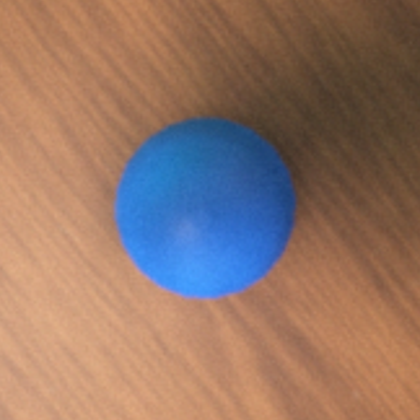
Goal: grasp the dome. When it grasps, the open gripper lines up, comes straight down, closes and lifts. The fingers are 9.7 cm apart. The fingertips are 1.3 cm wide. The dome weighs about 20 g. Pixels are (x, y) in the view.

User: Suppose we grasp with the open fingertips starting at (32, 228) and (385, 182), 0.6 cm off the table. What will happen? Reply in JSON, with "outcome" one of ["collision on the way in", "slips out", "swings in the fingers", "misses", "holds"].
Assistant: {"outcome": "holds"}
